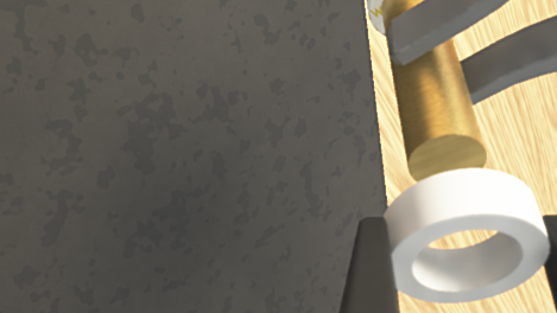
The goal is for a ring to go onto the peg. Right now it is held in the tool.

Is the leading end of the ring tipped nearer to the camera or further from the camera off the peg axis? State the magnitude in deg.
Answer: Nearer, 0.3°

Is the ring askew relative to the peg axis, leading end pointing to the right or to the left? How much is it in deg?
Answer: Left, 0.3°

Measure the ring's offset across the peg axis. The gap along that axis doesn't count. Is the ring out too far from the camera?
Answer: Yes

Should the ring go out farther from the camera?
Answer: No
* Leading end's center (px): (457, 219)
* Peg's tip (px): (447, 162)
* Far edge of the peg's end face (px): (452, 186)
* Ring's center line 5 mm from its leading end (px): (462, 241)
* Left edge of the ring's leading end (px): (383, 234)
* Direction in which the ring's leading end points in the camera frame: [-0.06, -0.74, 0.67]
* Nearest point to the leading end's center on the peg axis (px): (458, 211)
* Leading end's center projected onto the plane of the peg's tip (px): (446, 169)
